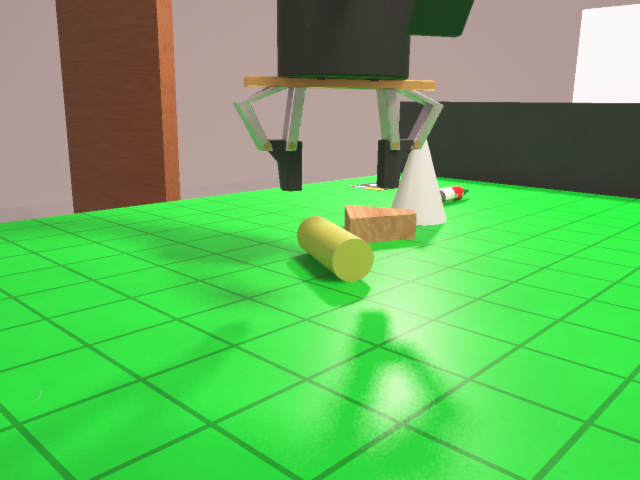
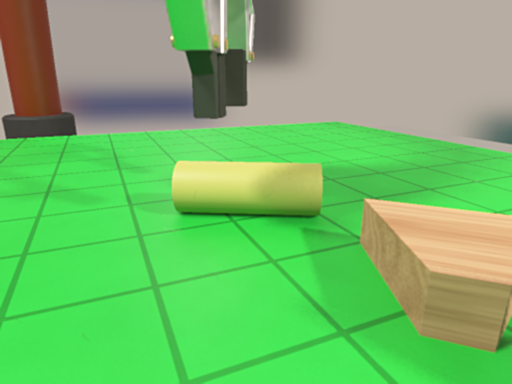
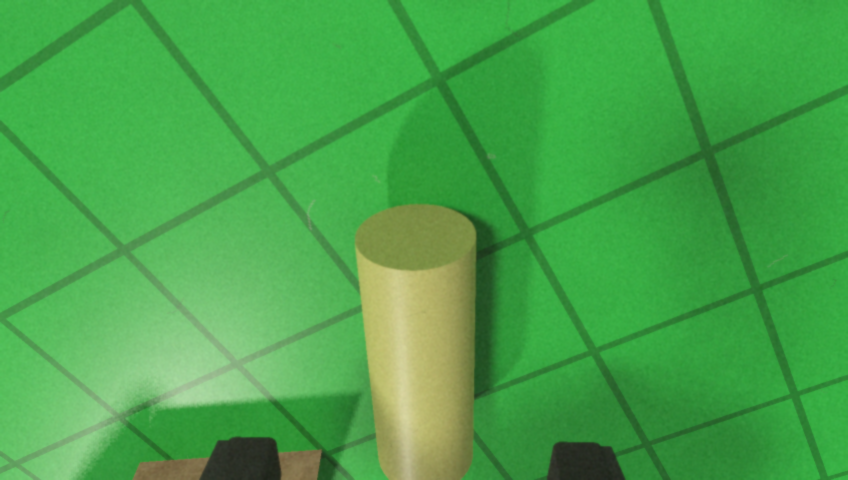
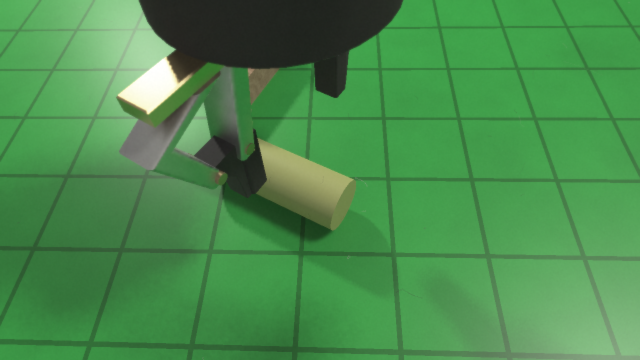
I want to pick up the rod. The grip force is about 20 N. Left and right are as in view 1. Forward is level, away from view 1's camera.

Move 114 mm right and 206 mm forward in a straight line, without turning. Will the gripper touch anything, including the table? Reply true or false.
true
